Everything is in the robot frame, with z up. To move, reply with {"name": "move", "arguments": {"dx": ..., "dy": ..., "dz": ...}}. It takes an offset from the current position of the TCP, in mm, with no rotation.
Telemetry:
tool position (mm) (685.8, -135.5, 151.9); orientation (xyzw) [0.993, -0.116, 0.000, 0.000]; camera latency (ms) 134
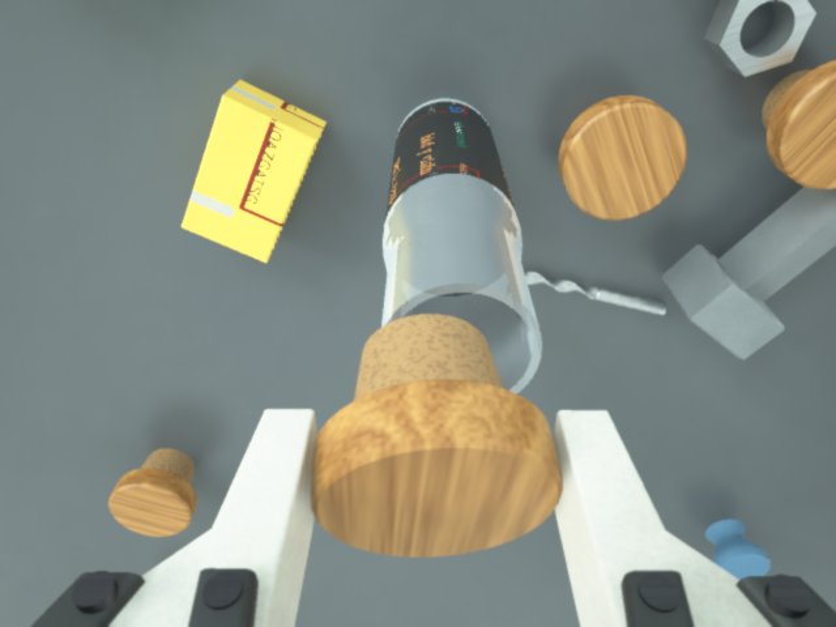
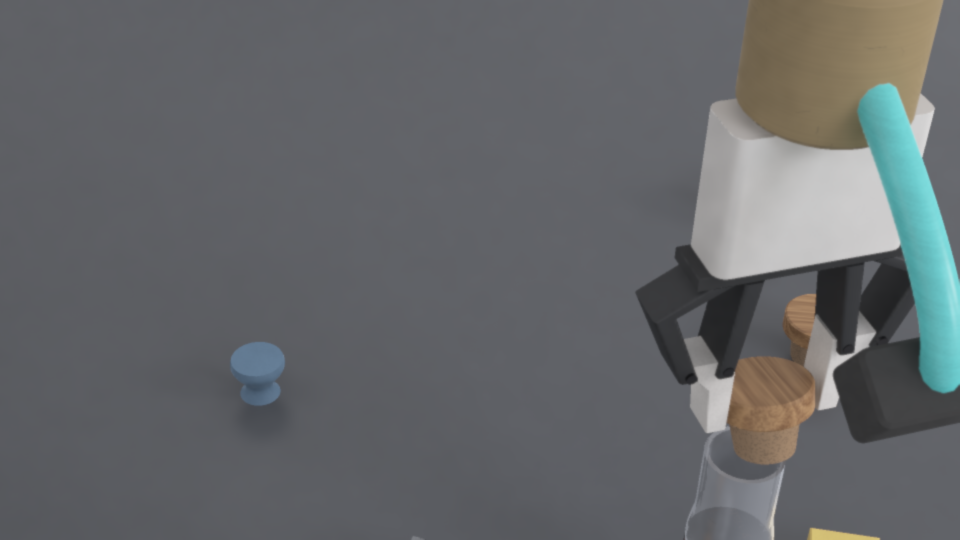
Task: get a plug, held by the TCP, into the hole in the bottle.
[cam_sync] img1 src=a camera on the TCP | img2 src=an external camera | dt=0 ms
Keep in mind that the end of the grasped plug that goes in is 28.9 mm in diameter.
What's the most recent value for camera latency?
134 ms

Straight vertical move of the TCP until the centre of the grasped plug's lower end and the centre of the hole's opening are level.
{"name": "move", "arguments": {"dx": 0.0, "dy": 0.0, "dz": -4.2}}
